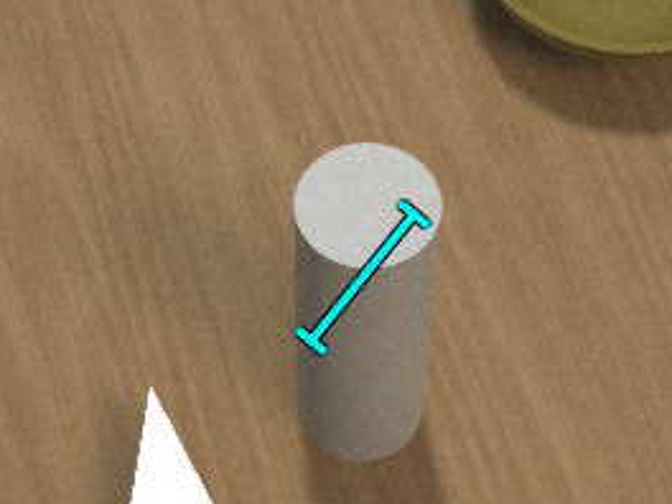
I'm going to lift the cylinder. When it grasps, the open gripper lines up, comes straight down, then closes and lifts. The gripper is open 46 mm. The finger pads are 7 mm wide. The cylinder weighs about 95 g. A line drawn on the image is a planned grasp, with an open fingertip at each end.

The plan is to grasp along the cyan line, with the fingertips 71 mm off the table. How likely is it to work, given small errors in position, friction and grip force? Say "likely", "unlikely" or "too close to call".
likely
